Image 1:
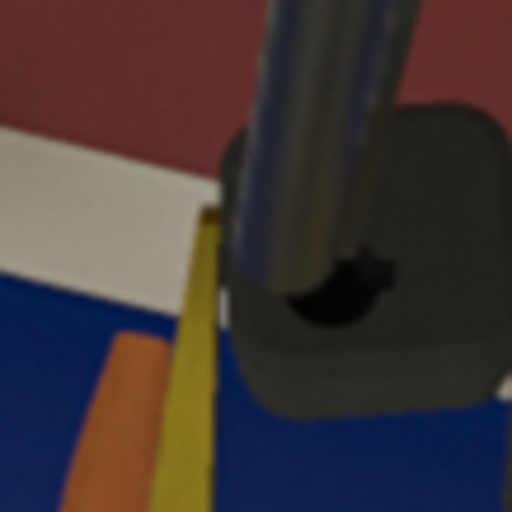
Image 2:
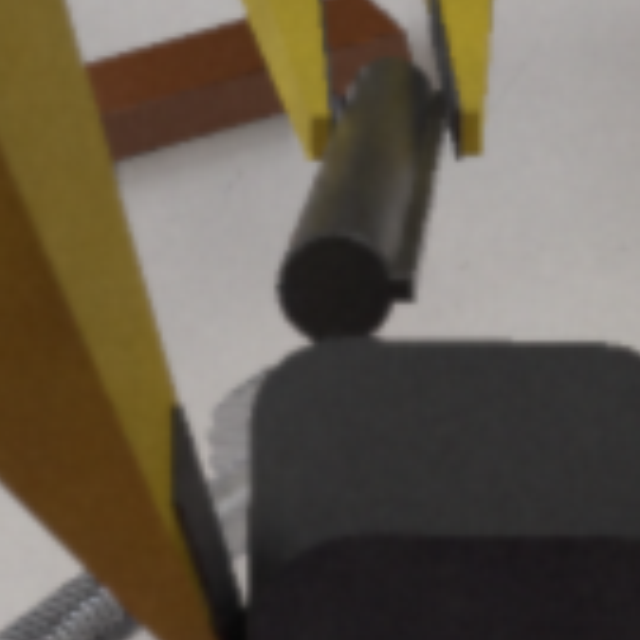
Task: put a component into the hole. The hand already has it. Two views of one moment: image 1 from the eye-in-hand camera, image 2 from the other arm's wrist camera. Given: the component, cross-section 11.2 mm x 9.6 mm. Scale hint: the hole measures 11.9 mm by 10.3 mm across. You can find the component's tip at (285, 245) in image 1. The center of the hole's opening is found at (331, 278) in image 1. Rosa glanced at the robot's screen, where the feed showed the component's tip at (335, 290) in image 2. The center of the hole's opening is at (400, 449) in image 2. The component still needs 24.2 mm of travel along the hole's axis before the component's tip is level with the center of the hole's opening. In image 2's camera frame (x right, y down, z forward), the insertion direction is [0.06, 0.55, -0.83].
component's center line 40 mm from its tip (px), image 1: (322, 54)
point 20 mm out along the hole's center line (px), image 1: (326, 238)
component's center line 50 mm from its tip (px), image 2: (374, 159)
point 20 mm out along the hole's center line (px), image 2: (384, 328)
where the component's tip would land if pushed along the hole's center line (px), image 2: (349, 432)
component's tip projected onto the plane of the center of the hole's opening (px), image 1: (295, 294)

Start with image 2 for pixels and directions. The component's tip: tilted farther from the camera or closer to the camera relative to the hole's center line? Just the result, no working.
closer

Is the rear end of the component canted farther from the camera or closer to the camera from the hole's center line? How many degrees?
farther, 10°

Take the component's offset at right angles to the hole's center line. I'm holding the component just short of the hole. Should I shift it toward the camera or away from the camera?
I should shift it away from the camera.

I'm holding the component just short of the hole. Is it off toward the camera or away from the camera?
It's off toward the camera.

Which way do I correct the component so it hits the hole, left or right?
right

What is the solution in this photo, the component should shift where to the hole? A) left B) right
B

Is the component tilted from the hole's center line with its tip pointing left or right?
left

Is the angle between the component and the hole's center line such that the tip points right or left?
left

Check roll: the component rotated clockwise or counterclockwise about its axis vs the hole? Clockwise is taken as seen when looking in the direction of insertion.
clockwise

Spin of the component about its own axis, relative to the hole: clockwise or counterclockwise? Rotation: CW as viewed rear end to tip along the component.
clockwise
